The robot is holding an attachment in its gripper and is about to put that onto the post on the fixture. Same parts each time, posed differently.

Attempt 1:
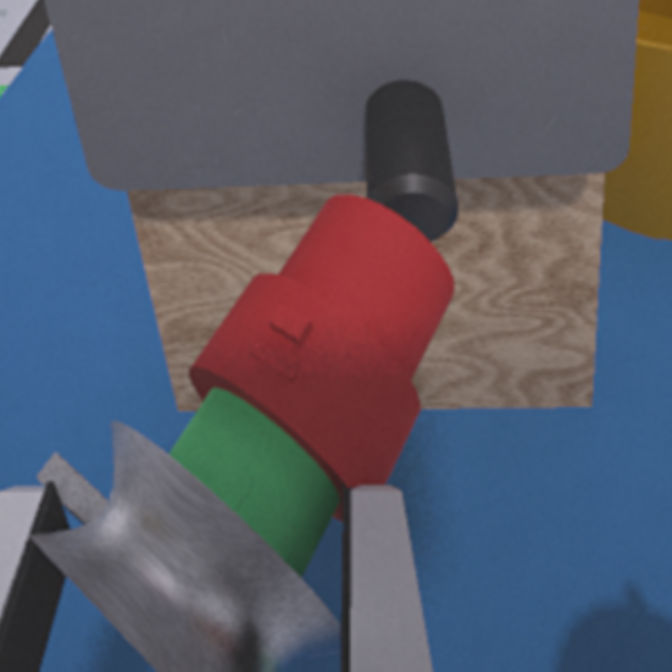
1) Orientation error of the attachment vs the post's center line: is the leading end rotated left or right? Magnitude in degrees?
Right, 32°
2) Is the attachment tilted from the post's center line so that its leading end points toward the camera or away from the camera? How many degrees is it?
Toward, 14°
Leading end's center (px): (387, 247)
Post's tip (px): (413, 219)

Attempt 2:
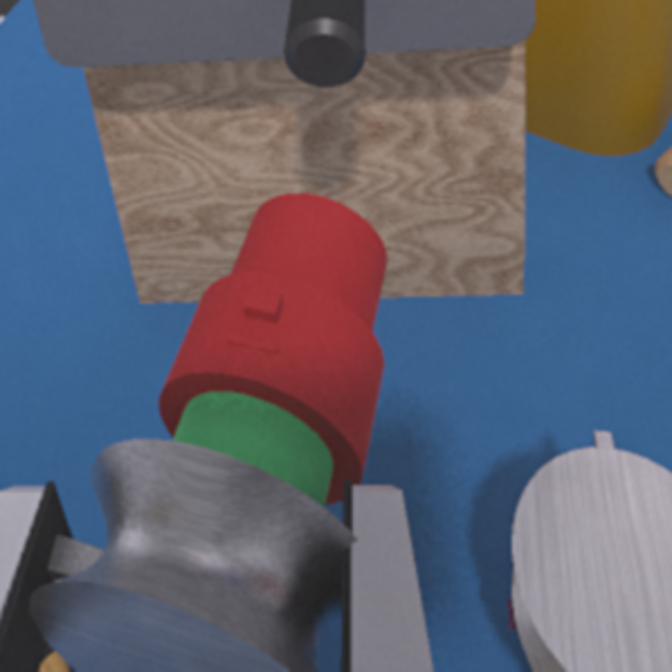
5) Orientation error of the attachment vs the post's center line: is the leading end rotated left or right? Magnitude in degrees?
Right, 13°
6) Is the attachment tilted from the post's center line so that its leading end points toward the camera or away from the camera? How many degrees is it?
Toward, 7°
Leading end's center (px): (319, 242)
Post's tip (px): (324, 60)

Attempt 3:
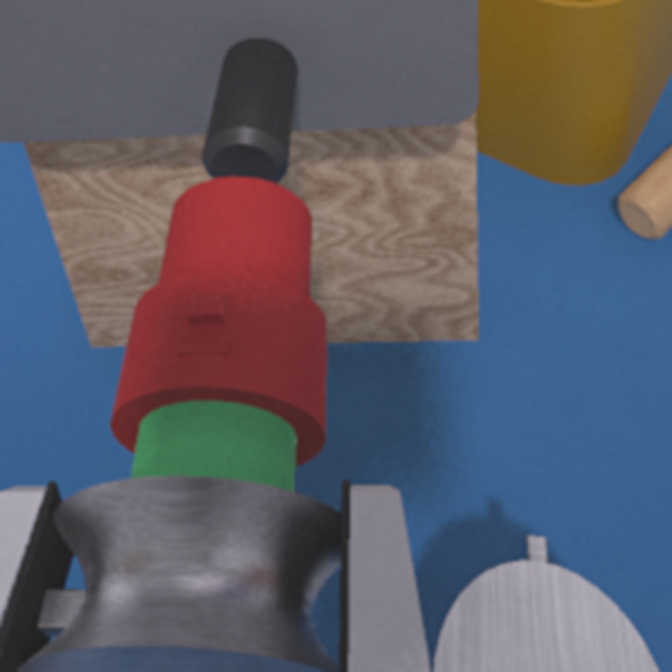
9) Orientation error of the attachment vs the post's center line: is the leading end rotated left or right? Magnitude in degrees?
Left, 2°
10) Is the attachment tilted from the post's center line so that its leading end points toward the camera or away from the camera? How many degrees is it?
Toward, 9°
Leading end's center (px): (242, 217)
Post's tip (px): (243, 169)

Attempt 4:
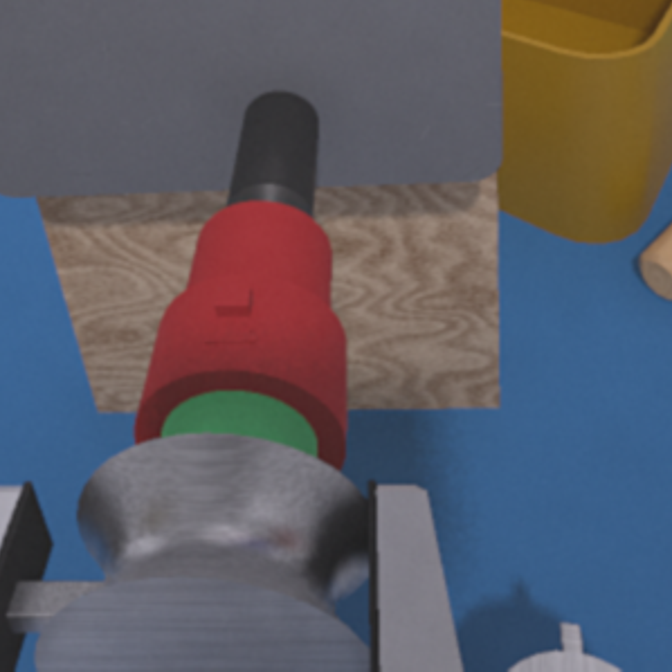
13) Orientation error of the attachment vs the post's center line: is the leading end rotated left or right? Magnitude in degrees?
0°
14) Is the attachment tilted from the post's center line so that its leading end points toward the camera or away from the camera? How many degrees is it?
0°
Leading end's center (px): (264, 252)
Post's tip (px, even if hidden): (267, 227)

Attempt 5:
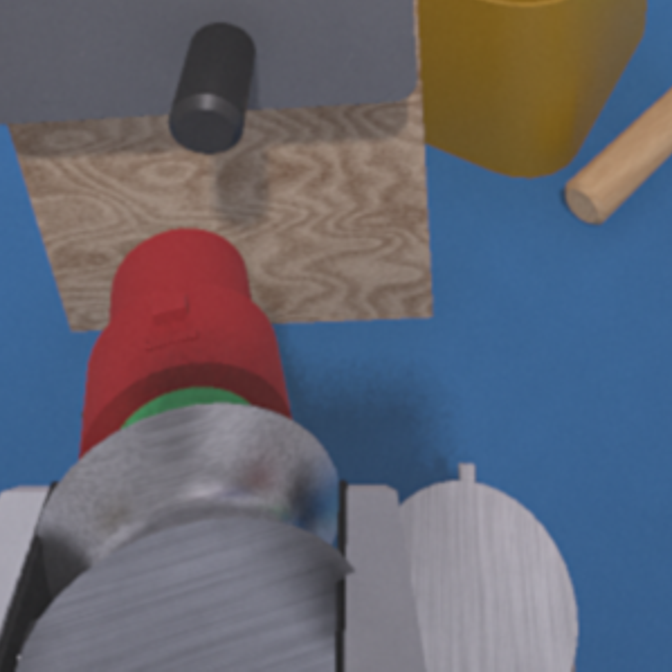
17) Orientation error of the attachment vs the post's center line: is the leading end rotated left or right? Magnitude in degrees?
Left, 10°
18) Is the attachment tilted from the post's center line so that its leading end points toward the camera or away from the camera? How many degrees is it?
Away, 13°
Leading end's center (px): (180, 286)
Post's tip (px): (204, 131)

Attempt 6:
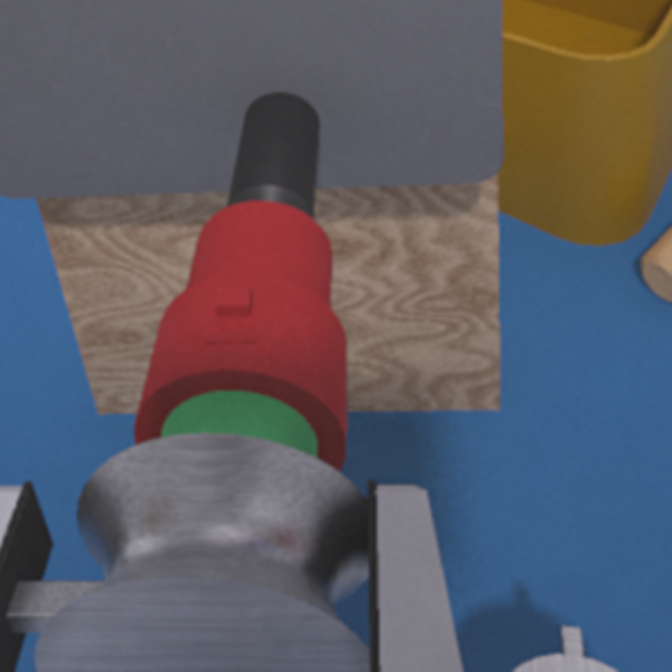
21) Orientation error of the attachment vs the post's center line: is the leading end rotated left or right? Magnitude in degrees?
0°
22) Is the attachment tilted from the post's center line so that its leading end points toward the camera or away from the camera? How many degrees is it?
0°
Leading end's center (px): (264, 252)
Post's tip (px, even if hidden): (268, 229)

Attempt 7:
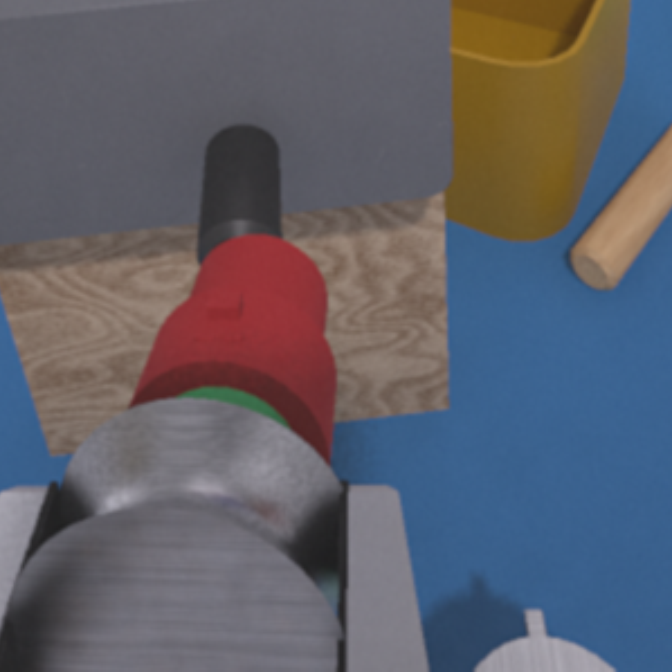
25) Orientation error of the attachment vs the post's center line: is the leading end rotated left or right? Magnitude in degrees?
Right, 10°
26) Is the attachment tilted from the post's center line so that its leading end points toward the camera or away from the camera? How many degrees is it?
Away, 12°
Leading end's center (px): (261, 294)
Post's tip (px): (239, 262)

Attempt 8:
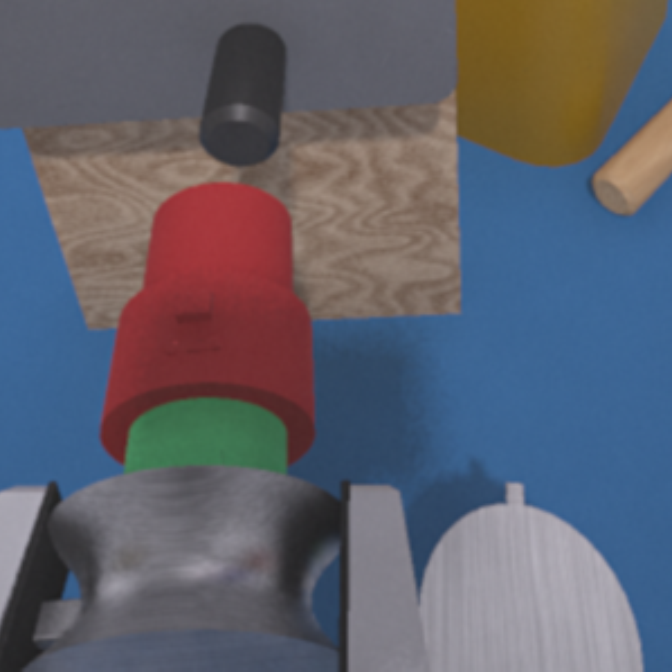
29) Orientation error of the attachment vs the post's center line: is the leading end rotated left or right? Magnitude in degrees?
Left, 4°
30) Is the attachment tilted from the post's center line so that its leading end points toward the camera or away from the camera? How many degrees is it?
Toward, 6°
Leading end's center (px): (222, 225)
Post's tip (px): (238, 144)
